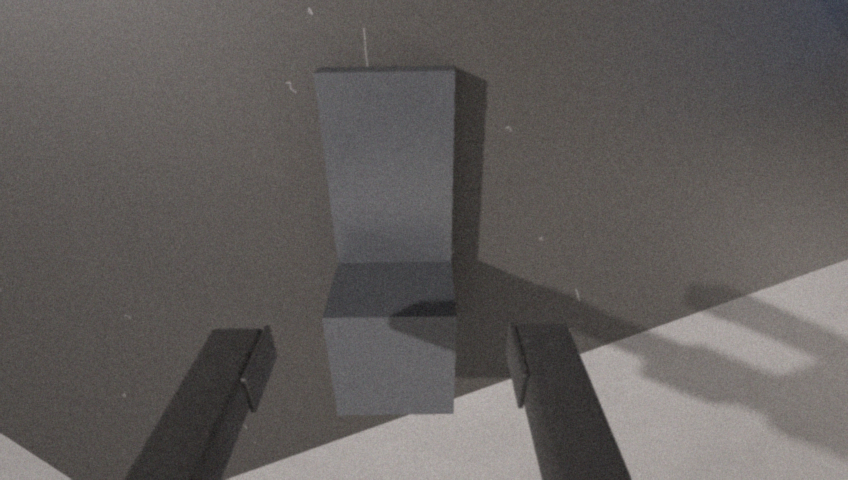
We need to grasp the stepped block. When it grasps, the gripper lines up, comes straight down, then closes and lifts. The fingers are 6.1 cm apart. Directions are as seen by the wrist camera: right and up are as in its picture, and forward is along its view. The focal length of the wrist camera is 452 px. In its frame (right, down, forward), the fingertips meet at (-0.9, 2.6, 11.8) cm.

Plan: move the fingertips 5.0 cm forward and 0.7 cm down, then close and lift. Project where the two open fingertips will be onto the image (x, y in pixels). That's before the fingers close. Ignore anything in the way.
(319, 328) and (483, 325)

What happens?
It's held firmly, and lifts cleanly.
